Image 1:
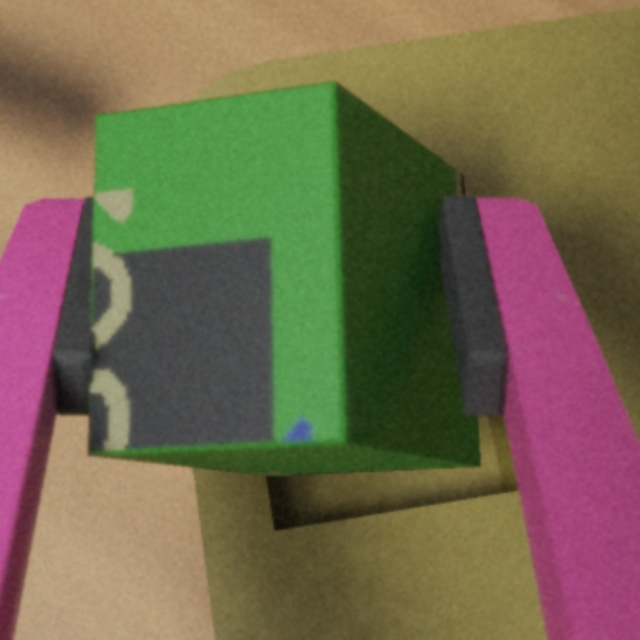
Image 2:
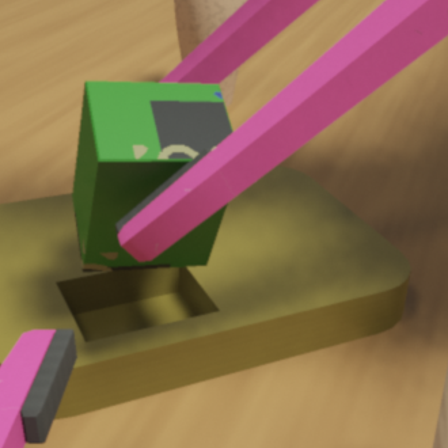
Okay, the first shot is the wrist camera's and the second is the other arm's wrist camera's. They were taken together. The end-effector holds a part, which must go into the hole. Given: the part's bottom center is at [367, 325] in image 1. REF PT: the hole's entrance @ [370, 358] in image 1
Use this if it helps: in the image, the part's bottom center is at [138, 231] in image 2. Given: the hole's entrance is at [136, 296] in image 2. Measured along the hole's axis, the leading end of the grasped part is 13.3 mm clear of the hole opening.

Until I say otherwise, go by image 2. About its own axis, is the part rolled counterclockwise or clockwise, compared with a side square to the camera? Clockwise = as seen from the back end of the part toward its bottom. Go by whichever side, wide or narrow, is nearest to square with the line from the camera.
Counterclockwise
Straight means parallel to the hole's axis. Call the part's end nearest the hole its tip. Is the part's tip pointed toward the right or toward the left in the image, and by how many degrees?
Toward the left, 8.3°
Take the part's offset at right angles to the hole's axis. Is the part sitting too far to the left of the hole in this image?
No
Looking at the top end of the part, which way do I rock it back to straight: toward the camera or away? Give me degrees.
Away from the camera, 22.4°
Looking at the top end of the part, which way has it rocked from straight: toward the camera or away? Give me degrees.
Toward the camera, 22.4°
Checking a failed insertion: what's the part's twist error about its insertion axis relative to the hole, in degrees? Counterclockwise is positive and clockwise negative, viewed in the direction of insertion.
-9.0°
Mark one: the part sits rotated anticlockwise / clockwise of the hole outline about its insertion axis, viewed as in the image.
clockwise
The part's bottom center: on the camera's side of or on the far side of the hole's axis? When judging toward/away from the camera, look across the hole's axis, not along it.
Camera's side
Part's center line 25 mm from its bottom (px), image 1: [213, 268]
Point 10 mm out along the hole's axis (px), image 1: [377, 329]
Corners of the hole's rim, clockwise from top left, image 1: [229, 235], [457, 200], [520, 490], [274, 531]
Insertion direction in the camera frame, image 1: [0.00, 0.41, 0.91]
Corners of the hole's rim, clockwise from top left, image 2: [55, 282], [179, 257], [220, 310], [85, 342]
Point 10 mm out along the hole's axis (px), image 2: [135, 246]
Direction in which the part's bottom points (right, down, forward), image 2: [-0.25, 0.61, 0.75]
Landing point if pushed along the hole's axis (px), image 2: [140, 298]
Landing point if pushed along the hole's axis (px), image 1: [358, 364]
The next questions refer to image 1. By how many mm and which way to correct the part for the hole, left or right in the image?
0.9 mm right
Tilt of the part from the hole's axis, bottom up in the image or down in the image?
Up
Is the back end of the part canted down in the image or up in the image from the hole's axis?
Down
